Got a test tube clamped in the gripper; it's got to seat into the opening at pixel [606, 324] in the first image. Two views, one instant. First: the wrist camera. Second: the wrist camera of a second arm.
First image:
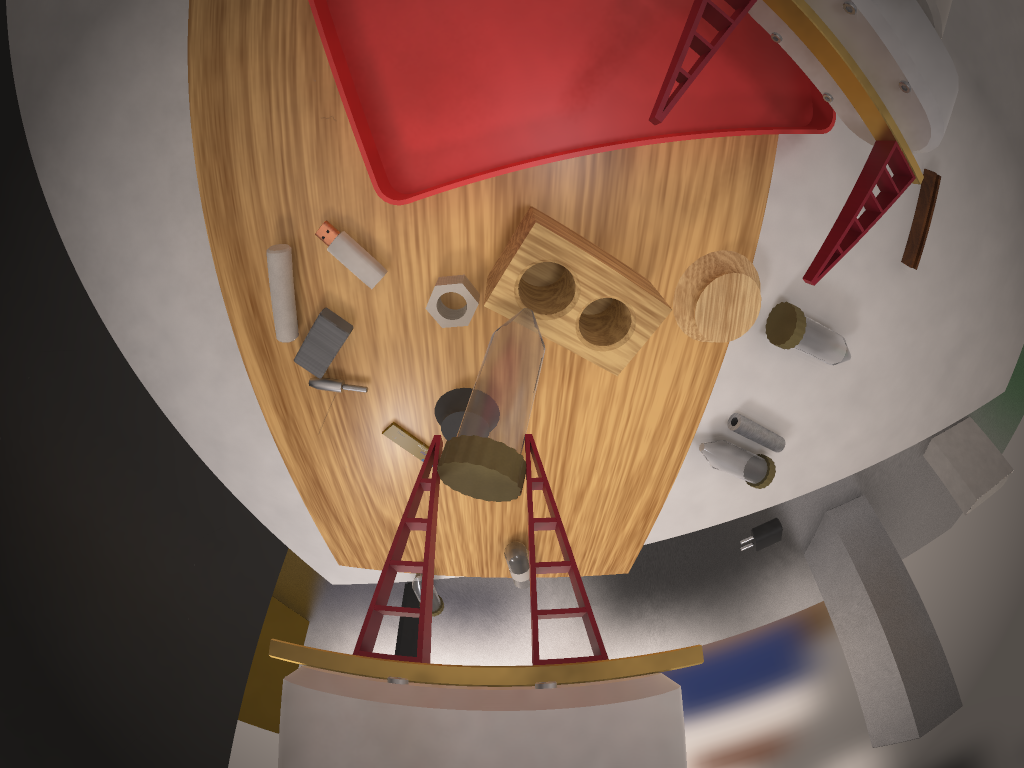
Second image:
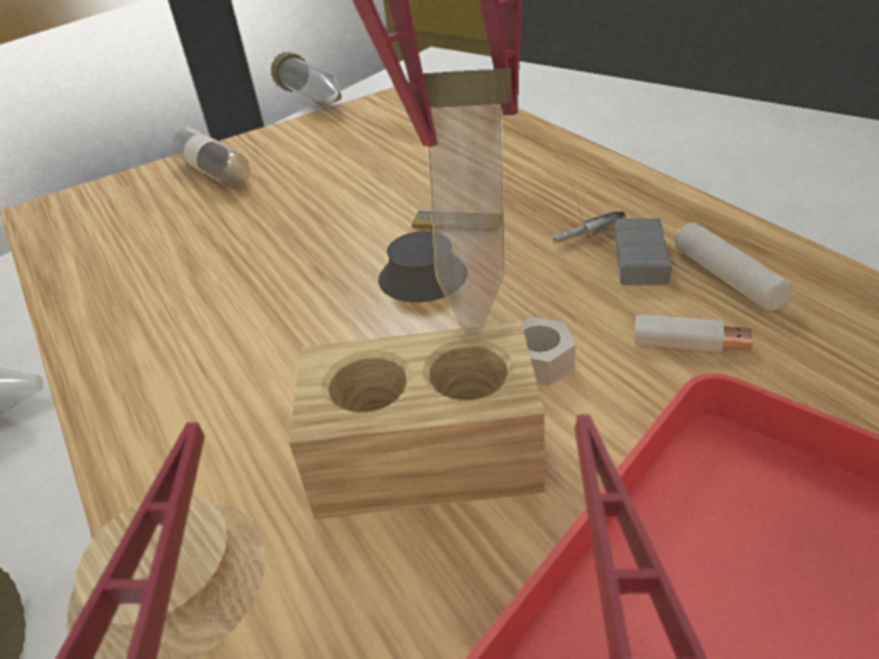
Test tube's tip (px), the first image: (527, 312)
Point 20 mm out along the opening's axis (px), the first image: (615, 345)
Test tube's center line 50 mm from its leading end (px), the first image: (502, 398)
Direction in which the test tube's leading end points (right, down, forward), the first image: [0.21, -0.77, 0.60]
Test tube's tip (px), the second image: (472, 333)
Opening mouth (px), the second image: (366, 379)
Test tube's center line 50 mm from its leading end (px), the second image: (466, 189)
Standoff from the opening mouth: 4.4 mm
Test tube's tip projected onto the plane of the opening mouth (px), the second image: (473, 342)
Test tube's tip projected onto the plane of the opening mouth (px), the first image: (526, 308)

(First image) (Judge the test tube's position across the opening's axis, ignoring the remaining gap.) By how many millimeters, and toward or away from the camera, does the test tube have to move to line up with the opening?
19.9 mm away from the camera.

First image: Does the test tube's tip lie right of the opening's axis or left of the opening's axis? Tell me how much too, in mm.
Left, 34.8 mm

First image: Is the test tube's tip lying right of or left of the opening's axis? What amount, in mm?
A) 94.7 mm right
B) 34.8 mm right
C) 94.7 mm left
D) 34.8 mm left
D

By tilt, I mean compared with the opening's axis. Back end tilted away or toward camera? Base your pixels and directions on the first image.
away

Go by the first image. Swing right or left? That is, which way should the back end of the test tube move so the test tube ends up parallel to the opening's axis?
Right

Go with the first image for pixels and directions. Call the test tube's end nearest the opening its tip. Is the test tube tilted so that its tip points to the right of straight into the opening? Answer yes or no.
yes
